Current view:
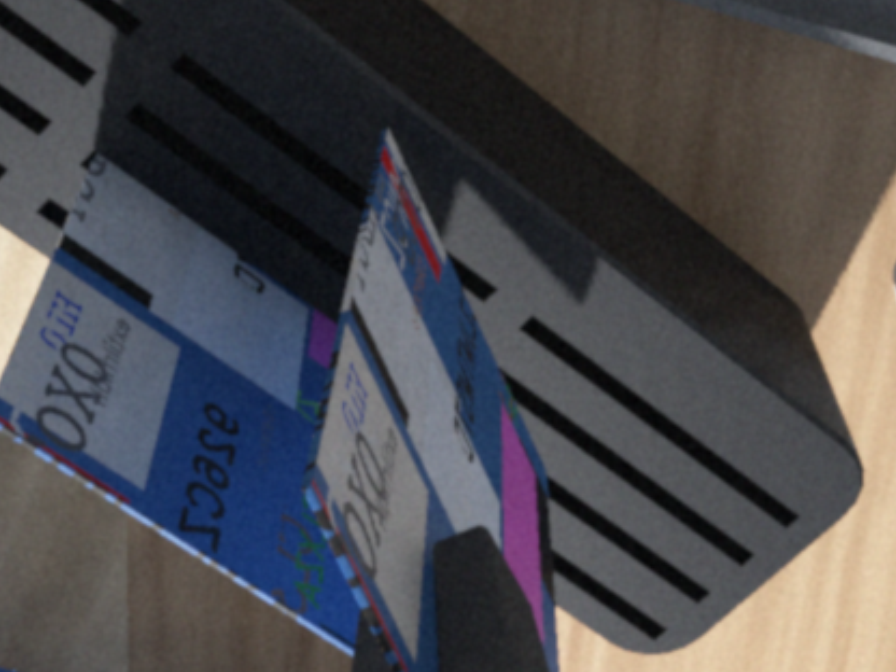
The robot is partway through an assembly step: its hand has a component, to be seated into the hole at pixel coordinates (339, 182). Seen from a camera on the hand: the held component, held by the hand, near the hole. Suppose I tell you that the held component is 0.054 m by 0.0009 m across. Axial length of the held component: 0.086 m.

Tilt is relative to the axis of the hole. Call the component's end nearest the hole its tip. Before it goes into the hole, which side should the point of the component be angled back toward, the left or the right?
It should be angled back toward the left.
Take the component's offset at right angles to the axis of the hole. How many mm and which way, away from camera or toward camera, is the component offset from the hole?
14.5 mm away from the camera.
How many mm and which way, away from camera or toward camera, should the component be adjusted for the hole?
14.5 mm toward the camera.
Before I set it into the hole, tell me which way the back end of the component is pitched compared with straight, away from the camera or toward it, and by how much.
Toward the camera by 10°
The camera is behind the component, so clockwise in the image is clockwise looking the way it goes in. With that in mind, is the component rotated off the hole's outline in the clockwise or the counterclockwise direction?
It's rotated off in the clockwise direction.
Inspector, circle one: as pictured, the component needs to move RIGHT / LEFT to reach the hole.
Left
